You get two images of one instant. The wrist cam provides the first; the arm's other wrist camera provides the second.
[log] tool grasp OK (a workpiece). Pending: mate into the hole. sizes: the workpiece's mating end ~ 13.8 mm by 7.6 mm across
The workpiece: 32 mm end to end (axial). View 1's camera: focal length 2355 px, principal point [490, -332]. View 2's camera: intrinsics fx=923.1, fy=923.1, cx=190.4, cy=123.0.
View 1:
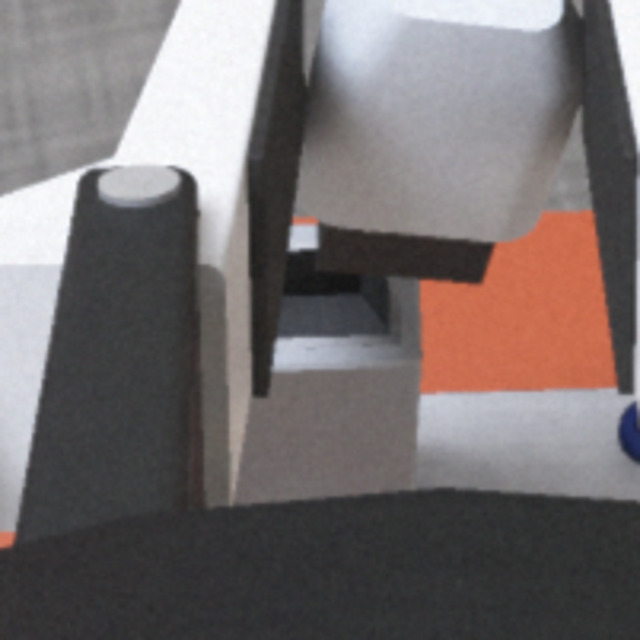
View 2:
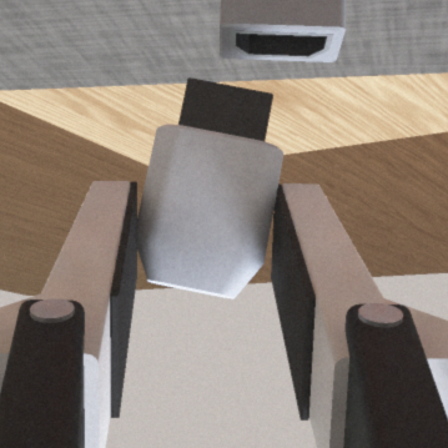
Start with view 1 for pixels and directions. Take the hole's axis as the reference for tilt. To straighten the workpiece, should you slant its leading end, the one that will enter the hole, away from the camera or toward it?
away

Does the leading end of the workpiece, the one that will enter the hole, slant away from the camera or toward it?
toward

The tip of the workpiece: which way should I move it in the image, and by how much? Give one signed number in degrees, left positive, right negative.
-8°

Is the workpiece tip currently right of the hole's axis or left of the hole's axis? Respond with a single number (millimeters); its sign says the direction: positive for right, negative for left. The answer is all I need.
7.9

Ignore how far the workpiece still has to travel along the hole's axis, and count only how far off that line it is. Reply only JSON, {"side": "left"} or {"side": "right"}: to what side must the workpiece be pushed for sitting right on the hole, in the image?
{"side": "left"}

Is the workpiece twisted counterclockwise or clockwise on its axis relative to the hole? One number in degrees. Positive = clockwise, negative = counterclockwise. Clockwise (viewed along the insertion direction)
2

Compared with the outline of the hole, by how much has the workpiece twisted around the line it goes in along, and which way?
Clockwise, 2°.
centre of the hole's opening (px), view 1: [303, 293]
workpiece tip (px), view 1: [398, 240]
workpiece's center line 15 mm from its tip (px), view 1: [431, 129]
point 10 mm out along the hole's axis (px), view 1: [303, 233]
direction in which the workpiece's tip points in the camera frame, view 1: [-0.19, 0.74, 0.64]
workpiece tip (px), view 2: [229, 91]
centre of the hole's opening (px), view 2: [280, 45]
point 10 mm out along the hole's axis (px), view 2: [278, 102]
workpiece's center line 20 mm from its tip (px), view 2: [206, 211]
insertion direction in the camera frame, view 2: [0.05, -0.94, 0.32]
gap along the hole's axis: 8.4 mm
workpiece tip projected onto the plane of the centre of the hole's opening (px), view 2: [231, 43]
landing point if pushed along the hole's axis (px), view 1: [396, 290]

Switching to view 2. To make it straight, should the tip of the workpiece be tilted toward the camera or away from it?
The tip should be tilted 5° away from the camera.

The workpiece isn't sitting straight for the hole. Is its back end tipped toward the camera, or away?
Away
